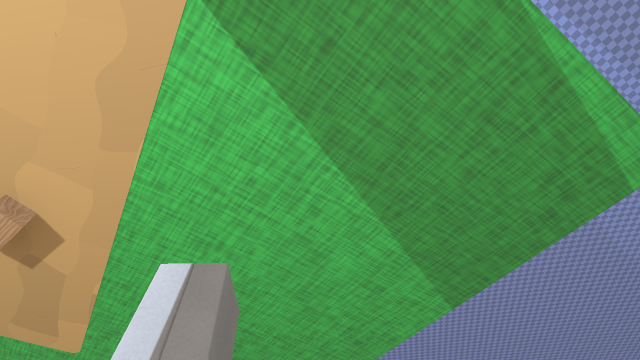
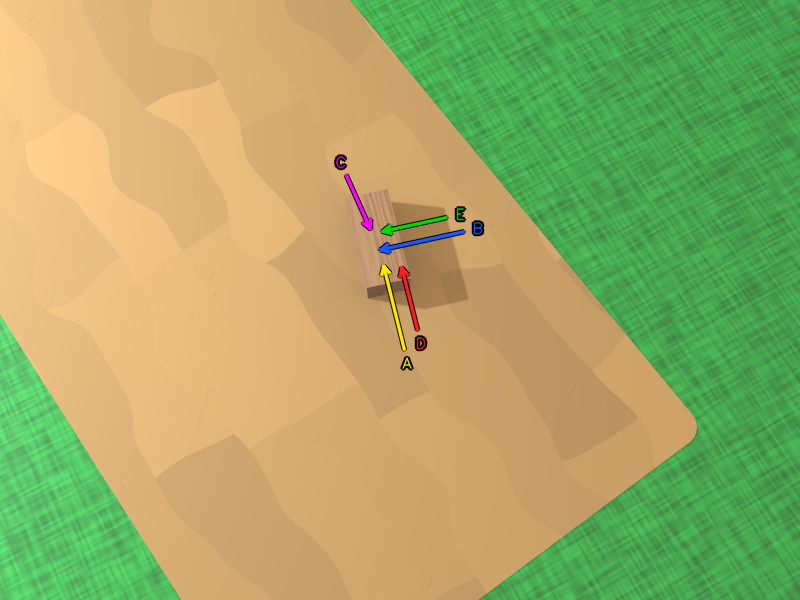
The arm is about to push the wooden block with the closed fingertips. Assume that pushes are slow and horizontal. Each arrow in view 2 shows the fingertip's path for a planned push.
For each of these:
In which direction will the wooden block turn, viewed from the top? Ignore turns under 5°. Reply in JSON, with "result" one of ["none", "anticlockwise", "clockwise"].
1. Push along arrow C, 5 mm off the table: {"result": "none"}
